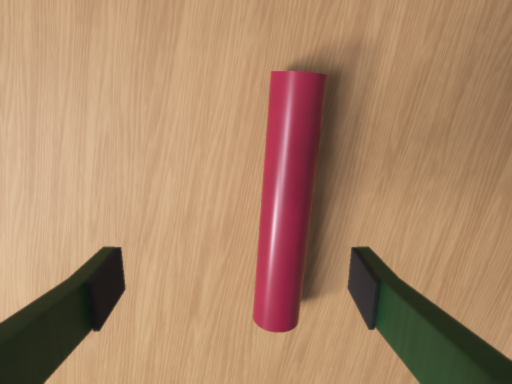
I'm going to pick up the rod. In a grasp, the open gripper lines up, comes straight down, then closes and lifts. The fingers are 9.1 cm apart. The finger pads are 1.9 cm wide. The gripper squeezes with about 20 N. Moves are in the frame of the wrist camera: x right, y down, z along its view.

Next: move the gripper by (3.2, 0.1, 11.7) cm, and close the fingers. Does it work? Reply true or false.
false

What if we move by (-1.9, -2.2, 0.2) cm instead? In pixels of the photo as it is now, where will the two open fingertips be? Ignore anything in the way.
(78, 212) and (301, 212)

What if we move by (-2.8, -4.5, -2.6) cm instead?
(5, 147) and (284, 150)
